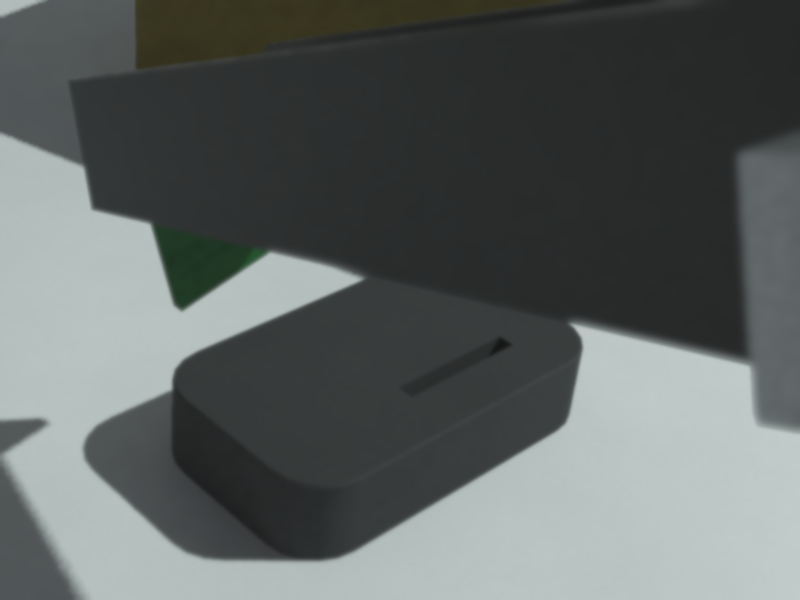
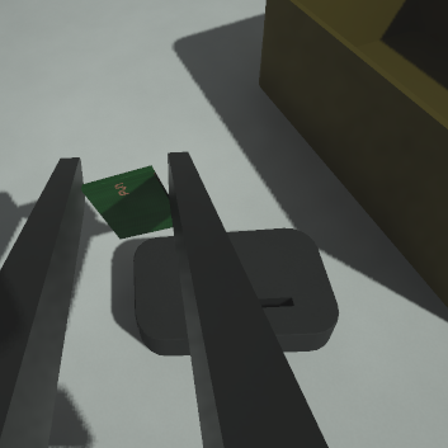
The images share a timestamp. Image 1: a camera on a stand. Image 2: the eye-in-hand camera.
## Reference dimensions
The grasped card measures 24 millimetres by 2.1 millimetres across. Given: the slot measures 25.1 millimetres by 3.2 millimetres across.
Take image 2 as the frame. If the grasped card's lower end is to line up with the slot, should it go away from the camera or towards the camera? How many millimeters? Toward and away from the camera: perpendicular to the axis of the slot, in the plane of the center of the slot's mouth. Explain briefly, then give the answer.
Image 2: lower end at (151, 230), slot at (255, 303)
Image 1: lower end at (239, 268), slot at (457, 365)
Let g be the gap along the axis, d the offset away from image 2's camera, and s the offset to the right in image 2
s ≈ -35.1 mm
In image 2 it looks 15.7 mm out along the axis: 0.43 g + 0.88 d + 0.21 s = 15.7
In image 1 it looks 10.0 mm out along the axis: 0.81 g + 0.41 d + 0.41 s = 10.0
Solving: g = 22.4 mm, d = 15.3 mm
Answer: towards, 15.3 mm

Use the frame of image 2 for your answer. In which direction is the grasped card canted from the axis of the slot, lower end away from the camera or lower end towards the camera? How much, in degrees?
away, 2°

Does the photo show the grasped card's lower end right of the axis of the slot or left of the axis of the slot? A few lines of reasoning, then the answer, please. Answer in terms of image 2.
Lower end at (151, 230), slot at (255, 303)
Gap along the axis ≈ 22.4 mm
Pushed straight in, it lands at (156, 262)
Its miss has a component of 97.3 px left
Scale that way ≈ 2.77 px/mm
Offset = 97.3 / 2.77 = 35.1 mm
Answer: left

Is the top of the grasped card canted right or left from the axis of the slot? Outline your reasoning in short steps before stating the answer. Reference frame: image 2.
Lower end at (151, 230)
30 mm back along its center line: (117, 181)
If it were straight, that would be at (141, 176)
The difference has a component of 24.4 px left
At about 3.19 px/mm, that's 24.4 / 3.19 = 7.6 mm
Its top leans asin(7.6 / 30) = 15° that way, so its lower end points right
Answer: left
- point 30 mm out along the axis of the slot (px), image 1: (479, 213)
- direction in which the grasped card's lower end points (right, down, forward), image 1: [0.09, 0.72, 0.69]
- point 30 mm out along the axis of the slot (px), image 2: (262, 259)
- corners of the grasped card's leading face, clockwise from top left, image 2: (120, 234), (183, 220), (184, 225), (120, 239)
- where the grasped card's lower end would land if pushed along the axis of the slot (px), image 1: (235, 384)
